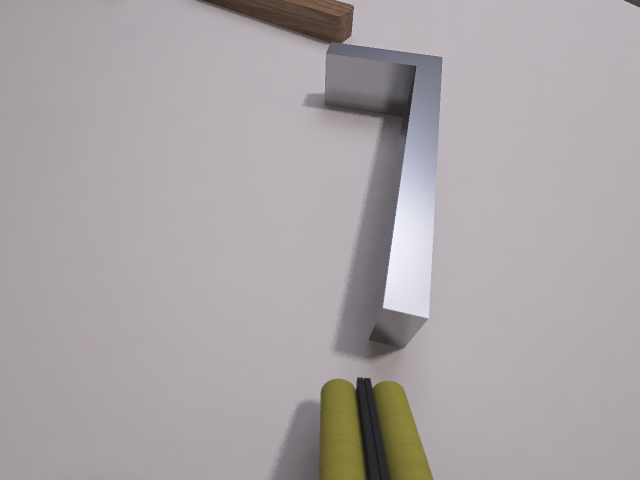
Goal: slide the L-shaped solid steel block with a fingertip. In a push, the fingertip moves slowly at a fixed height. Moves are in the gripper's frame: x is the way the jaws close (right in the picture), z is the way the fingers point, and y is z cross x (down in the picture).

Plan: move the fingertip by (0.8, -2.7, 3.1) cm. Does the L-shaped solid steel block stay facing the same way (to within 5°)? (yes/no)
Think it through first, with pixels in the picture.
The push goes from (362, 392) to (378, 281).
In the picture, it goes mostly up.
The center of mass is at (399, 145).
The push's line passes through the center of mass.
Pushing up, through the center of mass, slides it with almost no turn.
Answer: yes

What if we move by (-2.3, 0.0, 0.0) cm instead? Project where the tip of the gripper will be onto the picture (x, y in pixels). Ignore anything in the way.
(291, 388)

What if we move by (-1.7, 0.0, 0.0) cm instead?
(311, 389)

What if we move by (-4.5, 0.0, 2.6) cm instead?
(245, 341)
